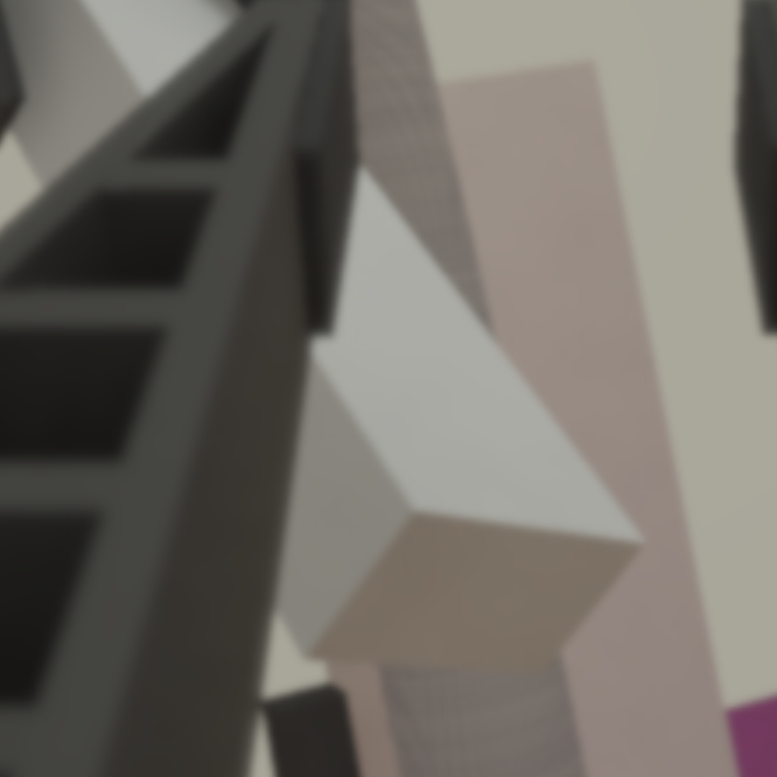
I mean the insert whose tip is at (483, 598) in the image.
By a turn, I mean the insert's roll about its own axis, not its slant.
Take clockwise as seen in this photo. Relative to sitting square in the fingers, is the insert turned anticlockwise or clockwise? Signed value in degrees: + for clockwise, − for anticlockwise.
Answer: 25.4

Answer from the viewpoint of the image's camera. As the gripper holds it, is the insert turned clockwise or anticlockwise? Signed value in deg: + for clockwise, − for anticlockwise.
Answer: 25.4

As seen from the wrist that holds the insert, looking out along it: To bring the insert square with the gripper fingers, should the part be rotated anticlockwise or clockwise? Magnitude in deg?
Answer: clockwise, 25.4°

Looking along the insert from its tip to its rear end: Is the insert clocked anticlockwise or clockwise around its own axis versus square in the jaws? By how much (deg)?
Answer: clockwise, 25.4°
